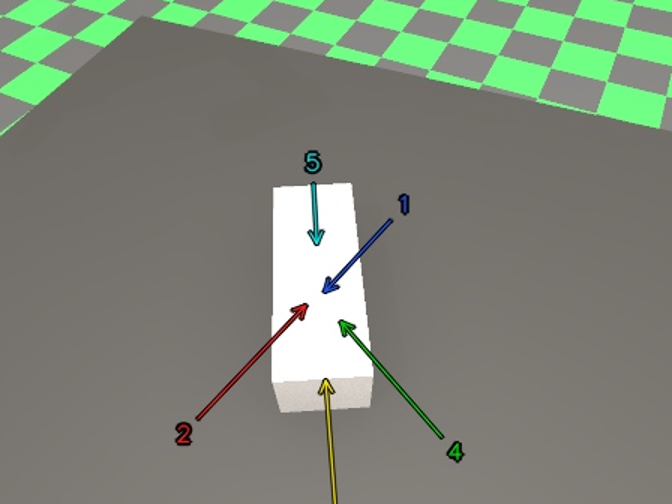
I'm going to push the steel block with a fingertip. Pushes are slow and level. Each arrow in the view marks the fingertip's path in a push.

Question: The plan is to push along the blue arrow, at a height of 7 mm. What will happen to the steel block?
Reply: It slides, and turns counterclockwise by about 25° (seen from above).
